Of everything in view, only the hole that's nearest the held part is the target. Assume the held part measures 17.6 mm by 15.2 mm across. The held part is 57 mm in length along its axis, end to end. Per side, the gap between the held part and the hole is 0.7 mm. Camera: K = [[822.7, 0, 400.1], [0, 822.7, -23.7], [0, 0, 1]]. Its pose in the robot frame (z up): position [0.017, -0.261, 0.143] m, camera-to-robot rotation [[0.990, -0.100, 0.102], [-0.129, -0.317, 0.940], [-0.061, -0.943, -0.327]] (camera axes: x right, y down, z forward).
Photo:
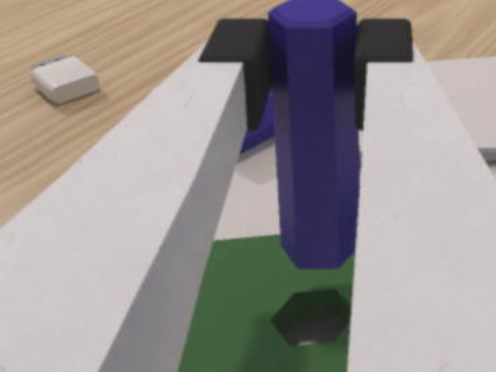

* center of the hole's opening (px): (313, 316)
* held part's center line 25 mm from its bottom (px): (317, 149)
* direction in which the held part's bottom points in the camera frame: [0.00, 0.94, 0.33]
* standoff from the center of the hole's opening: 15 mm
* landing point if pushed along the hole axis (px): (327, 305)
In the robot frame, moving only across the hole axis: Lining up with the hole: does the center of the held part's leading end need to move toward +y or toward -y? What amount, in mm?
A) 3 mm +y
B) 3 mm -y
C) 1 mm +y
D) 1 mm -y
B
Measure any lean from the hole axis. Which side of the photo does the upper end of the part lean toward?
The right.
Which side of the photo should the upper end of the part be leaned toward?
The left.
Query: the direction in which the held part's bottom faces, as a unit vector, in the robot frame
[-0.06, 0.01, -1.00]
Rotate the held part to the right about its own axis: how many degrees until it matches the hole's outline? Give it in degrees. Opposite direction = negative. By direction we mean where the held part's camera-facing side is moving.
3.2
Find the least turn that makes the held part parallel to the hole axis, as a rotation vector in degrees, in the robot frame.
[-1, -4, 0]
